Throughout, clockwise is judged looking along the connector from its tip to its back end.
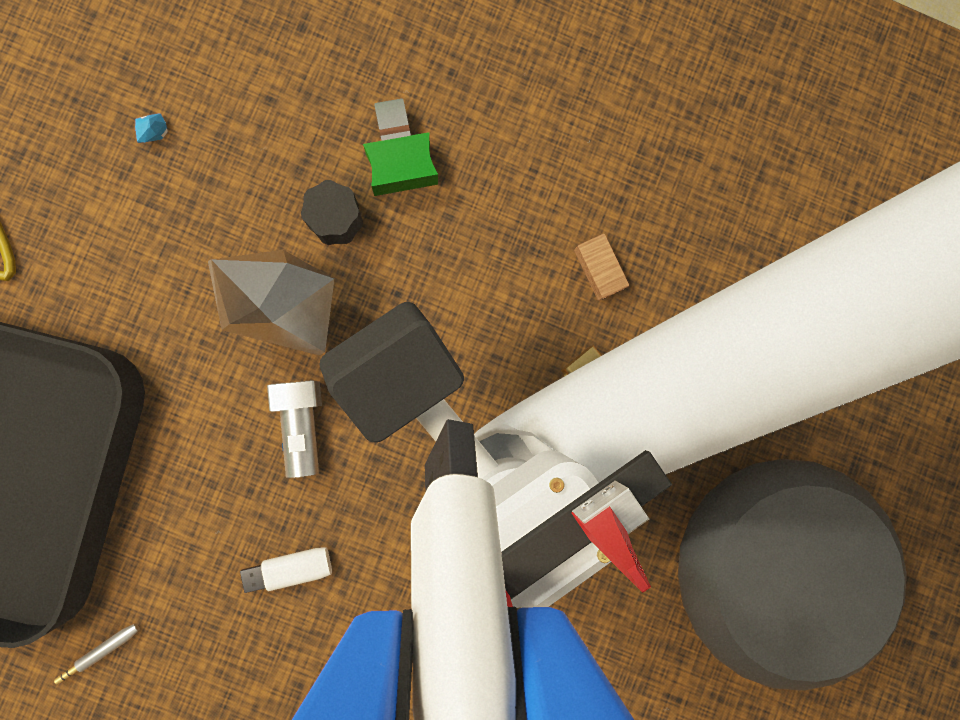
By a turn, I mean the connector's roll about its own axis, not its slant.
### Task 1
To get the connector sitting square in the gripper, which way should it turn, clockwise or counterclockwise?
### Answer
Clockwise

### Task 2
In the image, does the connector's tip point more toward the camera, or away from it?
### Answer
Away
